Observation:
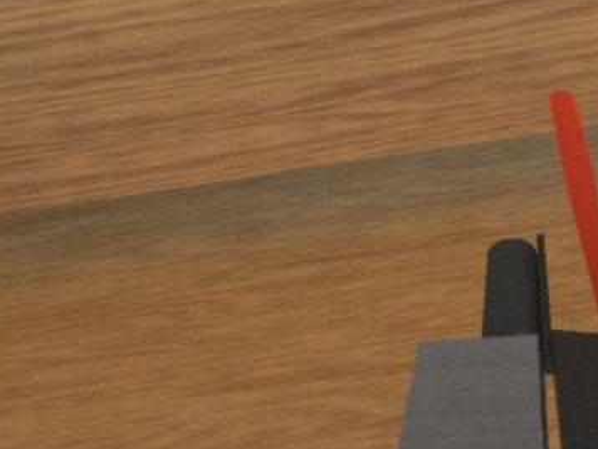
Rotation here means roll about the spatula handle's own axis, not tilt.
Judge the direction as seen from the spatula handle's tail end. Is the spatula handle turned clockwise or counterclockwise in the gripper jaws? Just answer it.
Clockwise
